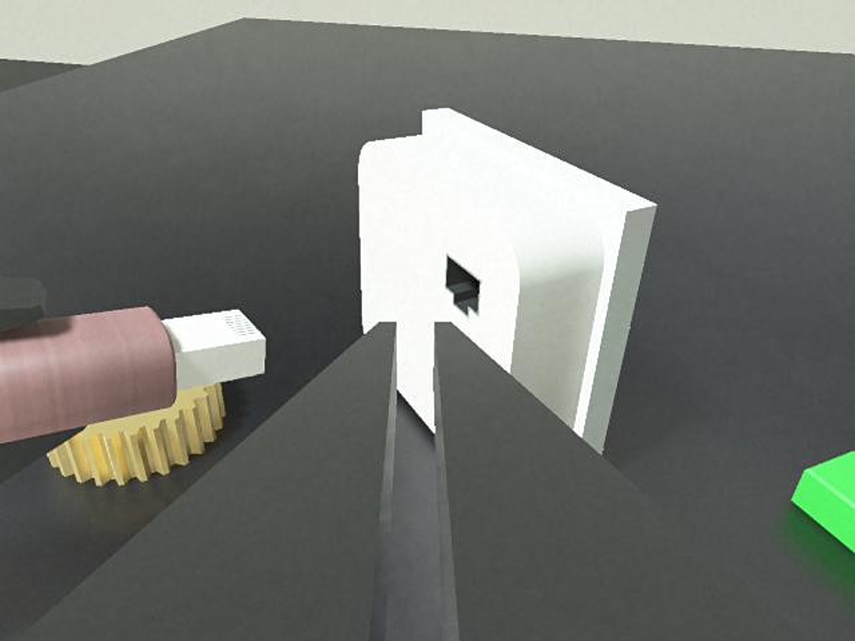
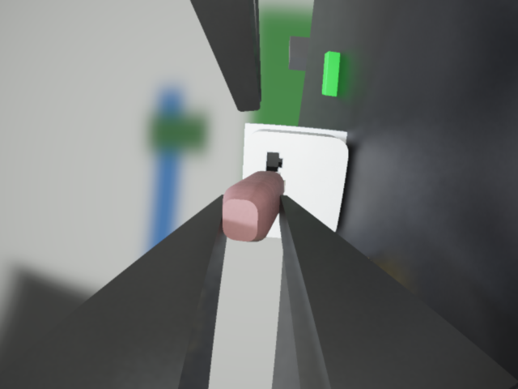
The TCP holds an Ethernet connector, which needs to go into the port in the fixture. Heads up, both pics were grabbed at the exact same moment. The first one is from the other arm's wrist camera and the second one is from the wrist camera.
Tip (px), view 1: [252, 340]
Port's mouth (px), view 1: [462, 284]
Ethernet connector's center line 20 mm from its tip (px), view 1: [128, 361]
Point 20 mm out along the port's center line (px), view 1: [369, 306]
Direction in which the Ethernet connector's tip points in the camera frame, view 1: [0.81, -0.14, 0.57]
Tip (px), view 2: [273, 184]
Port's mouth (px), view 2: [272, 162]
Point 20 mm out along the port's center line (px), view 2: [271, 170]
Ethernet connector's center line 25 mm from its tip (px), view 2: [260, 197]
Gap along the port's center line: 42 mm
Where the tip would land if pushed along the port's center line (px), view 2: [274, 163]
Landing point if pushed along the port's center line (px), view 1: [459, 289]
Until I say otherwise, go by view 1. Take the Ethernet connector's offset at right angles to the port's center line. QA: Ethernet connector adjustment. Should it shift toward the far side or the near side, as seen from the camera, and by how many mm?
Near side, 1 mm
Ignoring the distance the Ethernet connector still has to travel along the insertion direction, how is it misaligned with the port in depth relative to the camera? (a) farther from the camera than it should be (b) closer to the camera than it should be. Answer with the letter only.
a
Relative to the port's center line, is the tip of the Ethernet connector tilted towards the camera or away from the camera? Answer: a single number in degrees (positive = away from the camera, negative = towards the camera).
+9.6
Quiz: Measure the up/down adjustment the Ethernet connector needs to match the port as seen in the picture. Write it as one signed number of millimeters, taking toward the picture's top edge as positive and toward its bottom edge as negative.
+1 mm
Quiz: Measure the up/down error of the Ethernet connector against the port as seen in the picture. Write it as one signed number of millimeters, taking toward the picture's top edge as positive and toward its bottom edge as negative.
-1 mm
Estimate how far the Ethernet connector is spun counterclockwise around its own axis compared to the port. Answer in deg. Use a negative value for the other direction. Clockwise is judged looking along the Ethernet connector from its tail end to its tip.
+2.5
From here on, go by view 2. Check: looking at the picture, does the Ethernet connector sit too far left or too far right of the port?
Too far right
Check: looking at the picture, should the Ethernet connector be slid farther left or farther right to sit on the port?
Farther left
